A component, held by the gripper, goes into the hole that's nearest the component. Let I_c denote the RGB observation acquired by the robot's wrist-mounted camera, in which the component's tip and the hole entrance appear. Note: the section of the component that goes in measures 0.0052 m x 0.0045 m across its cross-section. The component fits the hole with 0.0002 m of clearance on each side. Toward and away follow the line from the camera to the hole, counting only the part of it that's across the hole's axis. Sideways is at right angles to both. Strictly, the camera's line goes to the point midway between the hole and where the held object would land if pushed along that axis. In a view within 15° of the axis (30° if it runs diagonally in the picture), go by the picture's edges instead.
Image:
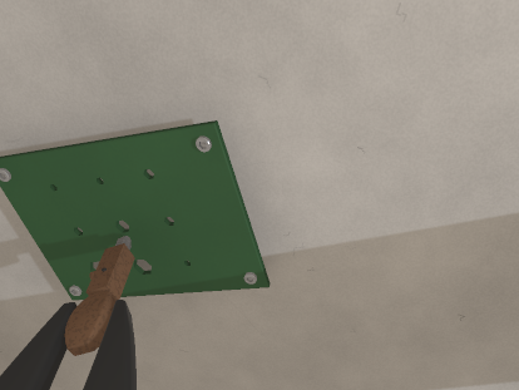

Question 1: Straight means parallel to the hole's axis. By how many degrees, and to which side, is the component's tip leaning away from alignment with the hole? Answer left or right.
11 degrees, left

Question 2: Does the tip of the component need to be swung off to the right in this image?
Yes.

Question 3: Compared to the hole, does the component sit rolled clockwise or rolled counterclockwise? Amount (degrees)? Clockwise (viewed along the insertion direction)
Can't tell exactly from this view: probably between 14 deg clockwise and 15 deg counterclockwise. A closer look or another angle would help.

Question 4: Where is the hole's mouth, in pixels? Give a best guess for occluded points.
(122, 226)

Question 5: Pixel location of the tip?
(126, 238)

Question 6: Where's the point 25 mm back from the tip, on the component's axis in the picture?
(108, 282)

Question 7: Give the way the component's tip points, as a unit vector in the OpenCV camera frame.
[-0.03, -0.68, 0.74]

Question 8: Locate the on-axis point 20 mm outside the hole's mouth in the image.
(94, 257)

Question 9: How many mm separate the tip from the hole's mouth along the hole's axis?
1.1 mm

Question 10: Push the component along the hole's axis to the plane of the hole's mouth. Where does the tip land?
(128, 236)

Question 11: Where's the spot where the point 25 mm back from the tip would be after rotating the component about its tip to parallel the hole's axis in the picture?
(91, 278)
